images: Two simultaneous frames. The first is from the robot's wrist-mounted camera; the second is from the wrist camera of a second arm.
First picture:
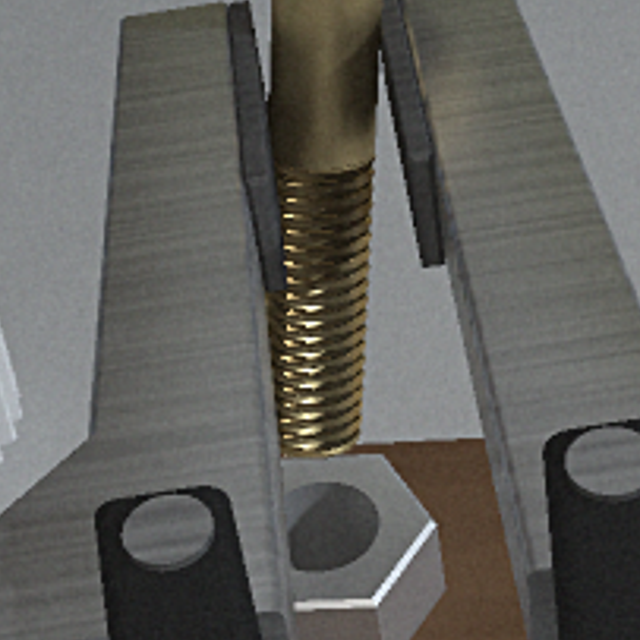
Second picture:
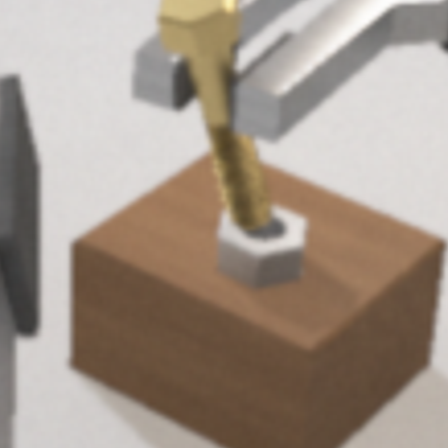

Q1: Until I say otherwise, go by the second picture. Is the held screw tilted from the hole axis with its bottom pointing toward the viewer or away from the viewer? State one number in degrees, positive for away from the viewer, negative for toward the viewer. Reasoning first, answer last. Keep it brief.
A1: If it were straight, the held screw would be seen about 57° from end-on
It's seen about 51° from end-on
Its upper end leans 57 - 51 = 6° toward the viewer, so its bottom points away from the viewer
Final answer: 6
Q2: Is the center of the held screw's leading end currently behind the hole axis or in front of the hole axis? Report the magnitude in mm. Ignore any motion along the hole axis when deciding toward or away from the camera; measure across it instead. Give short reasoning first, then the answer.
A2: The second picture: bottom at [251, 216], hole at [263, 227]
The first picture: bottom at [309, 433], hole at [320, 525]
Let g be the gap along the axis, d the offset away from the second picture's camera, and s the offset to the right in the second picture
s ≈ -2.2 mm
In the second picture it looks 1.8 mm out along the axis: 0.83 g + 0.55 d = 1.8
In the first picture it looks 6.9 mm out along the axis: 0.68 g - 0.68 d - 0.27 s = 6.9
Solving: g = 5.0 mm, d = -4.3 mm
Final answer: in front, 4.3 mm
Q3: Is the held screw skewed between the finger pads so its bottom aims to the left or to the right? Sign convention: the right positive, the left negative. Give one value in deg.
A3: 10
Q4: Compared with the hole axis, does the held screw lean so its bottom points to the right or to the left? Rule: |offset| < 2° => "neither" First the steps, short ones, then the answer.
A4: Bottom at [251, 216]
30 mm back along its center line: [216, 80]
If it were straight, that would be at [262, 67]
The difference has a component of 45.5 px to the left
At about 5.95 px/mm, that's 45.5 / 5.95 = 7.6 mm
Its upper end leans asin(7.6 / 30) = 15° that way, so its bottom points to the right
Final answer: right
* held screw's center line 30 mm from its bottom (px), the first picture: [324, 64]
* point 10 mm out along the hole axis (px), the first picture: [303, 430]
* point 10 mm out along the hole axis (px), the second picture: [266, 180]
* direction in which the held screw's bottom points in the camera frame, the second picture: [0.21, 0.80, 0.57]
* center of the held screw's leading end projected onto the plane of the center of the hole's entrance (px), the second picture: [250, 239]
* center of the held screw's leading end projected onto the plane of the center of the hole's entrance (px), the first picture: [318, 479]
